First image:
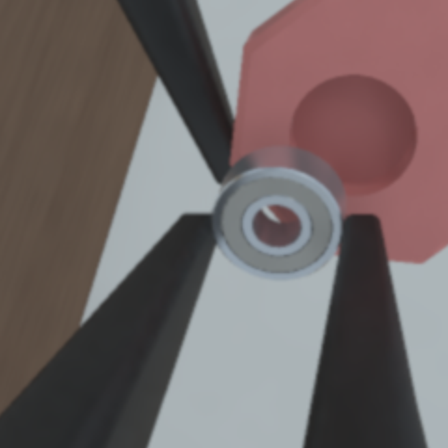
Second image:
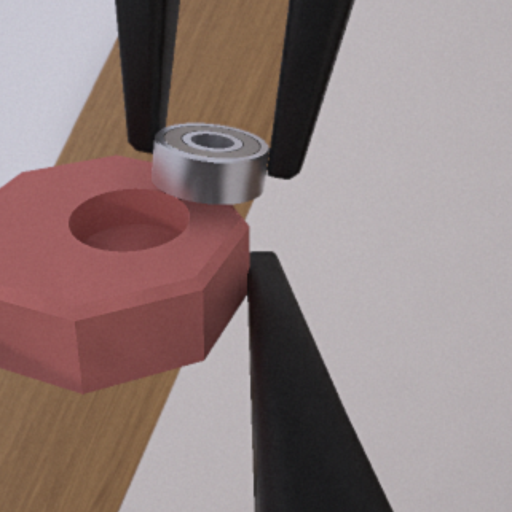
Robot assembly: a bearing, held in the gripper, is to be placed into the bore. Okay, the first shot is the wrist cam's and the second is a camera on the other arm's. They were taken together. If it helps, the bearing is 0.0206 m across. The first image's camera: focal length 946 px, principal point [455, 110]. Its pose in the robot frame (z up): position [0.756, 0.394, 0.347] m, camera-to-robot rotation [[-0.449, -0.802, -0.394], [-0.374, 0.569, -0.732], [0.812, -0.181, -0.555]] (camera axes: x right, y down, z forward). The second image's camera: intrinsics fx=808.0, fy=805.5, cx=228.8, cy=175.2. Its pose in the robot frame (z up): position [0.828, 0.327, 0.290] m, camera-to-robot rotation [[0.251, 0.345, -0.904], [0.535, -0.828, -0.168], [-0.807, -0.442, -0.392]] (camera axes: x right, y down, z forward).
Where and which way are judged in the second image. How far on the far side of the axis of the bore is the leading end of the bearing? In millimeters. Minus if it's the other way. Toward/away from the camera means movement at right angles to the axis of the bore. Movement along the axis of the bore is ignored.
5.7
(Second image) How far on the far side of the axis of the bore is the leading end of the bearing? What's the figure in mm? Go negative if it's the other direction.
5.7
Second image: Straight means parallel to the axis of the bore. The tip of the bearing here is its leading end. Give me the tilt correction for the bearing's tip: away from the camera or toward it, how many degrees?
Away from the camera, 7°
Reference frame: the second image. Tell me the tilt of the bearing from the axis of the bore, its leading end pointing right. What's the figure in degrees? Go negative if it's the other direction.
-7
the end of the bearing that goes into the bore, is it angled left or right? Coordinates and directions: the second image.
left
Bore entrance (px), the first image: [353, 136]
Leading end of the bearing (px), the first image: [283, 202]
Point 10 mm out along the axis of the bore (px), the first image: [354, 154]
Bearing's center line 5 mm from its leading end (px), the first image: [279, 217]
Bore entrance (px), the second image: [129, 218]
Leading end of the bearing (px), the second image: [207, 181]
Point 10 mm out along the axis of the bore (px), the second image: [126, 168]
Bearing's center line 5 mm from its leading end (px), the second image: [210, 156]
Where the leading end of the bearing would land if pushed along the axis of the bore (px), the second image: [208, 198]
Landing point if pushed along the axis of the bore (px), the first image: [285, 194]
